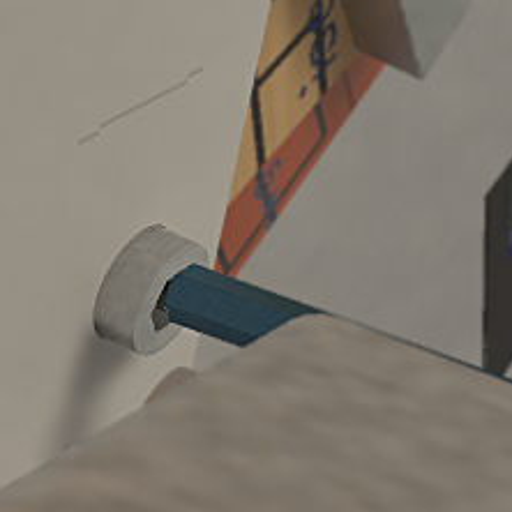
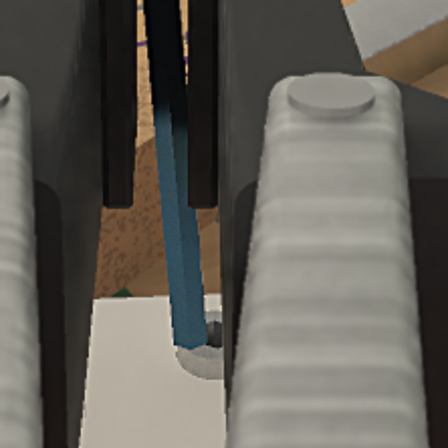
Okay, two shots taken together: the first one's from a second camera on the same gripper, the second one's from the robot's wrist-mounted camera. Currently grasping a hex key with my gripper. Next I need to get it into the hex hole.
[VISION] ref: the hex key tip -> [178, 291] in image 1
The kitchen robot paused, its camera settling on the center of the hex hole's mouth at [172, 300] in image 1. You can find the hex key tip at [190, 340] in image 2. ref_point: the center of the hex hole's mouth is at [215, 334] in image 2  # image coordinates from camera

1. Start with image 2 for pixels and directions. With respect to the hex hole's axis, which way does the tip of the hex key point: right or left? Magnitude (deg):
Right, 5°
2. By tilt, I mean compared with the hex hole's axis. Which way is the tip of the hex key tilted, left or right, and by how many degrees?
Right, 5 degrees
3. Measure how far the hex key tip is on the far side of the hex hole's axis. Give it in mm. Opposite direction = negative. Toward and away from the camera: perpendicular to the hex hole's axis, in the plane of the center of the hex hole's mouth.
-3
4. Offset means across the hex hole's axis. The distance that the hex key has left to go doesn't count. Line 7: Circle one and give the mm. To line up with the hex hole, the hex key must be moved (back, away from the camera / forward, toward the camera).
Back, away from the camera, 3 mm
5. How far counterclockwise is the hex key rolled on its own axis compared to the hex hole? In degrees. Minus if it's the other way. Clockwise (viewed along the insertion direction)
-4
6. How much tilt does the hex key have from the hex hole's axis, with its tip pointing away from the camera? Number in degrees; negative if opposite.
-2
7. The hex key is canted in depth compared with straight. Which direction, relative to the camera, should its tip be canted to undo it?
Away from the camera
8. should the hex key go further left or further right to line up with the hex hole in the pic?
further right
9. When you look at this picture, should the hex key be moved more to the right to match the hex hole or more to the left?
right
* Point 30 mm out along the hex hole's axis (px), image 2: [221, 43]
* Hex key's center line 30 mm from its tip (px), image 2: [164, 37]
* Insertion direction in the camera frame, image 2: [-0.01, 0.89, 0.46]
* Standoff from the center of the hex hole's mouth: 1 mm
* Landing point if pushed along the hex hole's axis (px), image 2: [190, 352]
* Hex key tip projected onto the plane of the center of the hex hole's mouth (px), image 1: [154, 280]
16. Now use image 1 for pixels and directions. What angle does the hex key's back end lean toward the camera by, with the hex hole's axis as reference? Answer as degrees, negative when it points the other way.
1
